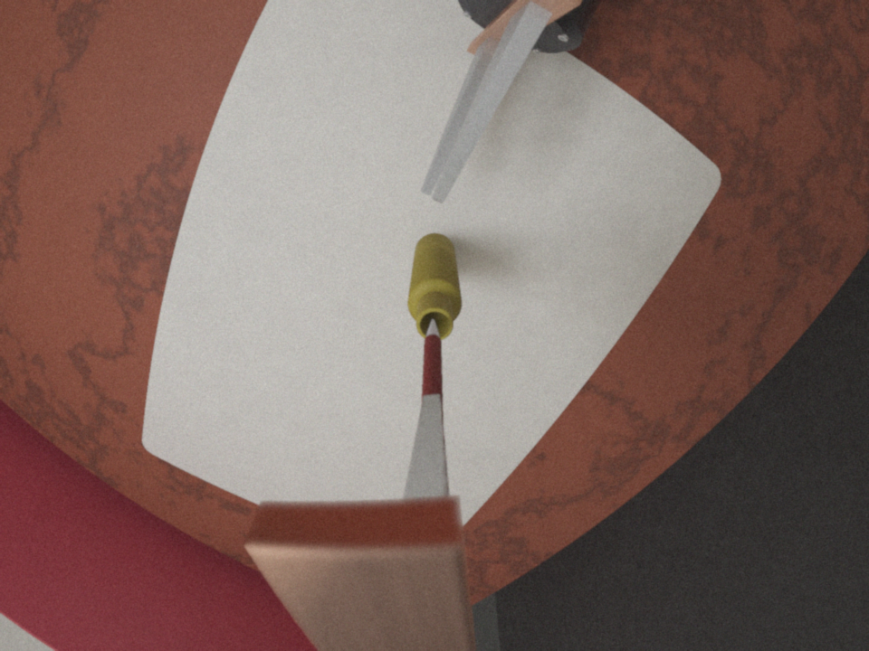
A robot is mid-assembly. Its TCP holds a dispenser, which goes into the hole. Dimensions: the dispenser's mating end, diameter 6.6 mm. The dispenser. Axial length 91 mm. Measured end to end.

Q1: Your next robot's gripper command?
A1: Shift the dispenser 3.5 mm farther from the camera. Then push it straight in.
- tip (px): (433, 320)
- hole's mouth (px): (434, 325)
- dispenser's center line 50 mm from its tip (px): (432, 381)
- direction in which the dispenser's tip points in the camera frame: [0.00, -0.45, 0.89]
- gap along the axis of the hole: 2.2 mm
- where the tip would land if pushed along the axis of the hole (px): (433, 318)
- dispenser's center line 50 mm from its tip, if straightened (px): (432, 380)
